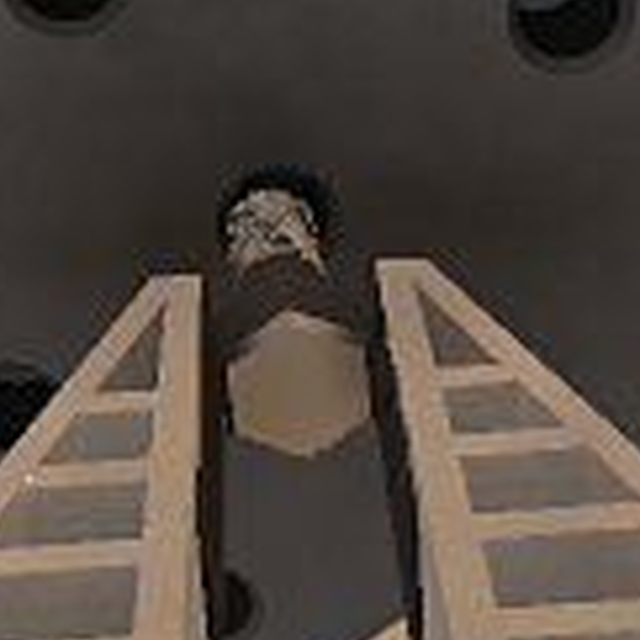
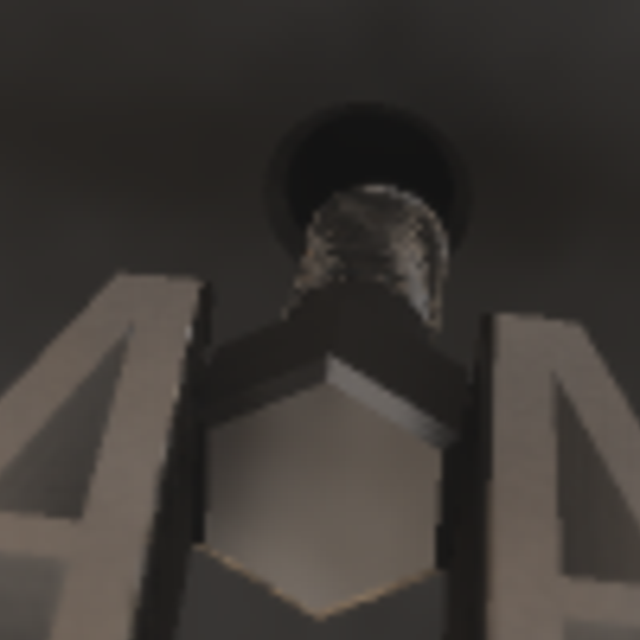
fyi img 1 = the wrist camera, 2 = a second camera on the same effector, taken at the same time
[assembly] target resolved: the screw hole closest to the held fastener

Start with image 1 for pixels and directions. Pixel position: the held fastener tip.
[270, 225]
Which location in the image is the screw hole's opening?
[279, 222]
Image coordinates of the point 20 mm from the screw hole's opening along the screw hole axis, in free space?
[297, 326]
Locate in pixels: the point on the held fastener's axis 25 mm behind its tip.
[295, 372]
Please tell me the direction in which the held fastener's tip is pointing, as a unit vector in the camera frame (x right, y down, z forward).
[-0.08, -0.48, 0.87]
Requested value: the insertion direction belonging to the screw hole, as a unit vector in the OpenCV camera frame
[-0.07, -0.45, 0.89]
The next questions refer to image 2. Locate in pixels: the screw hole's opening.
[367, 198]
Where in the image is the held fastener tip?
[378, 246]
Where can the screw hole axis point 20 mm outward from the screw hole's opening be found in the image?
[330, 375]
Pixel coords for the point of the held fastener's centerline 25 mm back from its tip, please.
[328, 468]
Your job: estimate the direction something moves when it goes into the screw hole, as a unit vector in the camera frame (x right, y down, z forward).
[0.16, -0.50, 0.85]
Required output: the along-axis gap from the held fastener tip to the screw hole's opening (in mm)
3.1 mm
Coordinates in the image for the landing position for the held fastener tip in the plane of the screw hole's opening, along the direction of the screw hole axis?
[382, 221]
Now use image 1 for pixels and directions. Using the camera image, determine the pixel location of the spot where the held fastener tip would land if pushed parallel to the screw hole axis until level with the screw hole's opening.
[267, 210]
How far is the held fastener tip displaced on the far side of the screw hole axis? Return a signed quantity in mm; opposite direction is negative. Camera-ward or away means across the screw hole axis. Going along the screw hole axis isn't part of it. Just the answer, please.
-1.4
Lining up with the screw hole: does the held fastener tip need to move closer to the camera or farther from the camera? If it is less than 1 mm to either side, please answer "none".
farther
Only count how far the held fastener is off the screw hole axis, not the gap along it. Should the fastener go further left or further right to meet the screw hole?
right
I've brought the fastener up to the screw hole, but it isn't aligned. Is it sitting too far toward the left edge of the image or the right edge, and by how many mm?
The left edge, 0.9 mm
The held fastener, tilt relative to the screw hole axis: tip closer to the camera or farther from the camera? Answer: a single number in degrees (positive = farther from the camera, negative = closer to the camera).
-2.3
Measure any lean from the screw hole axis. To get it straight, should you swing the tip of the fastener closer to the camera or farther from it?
farther
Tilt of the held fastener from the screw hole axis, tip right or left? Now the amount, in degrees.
left, 0.4°
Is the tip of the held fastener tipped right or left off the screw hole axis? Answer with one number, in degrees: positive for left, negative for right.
0.4
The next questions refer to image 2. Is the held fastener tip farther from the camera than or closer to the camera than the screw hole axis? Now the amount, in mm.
farther, 1.3 mm
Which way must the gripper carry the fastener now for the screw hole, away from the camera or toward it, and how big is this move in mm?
Toward the camera, 1.3 mm.
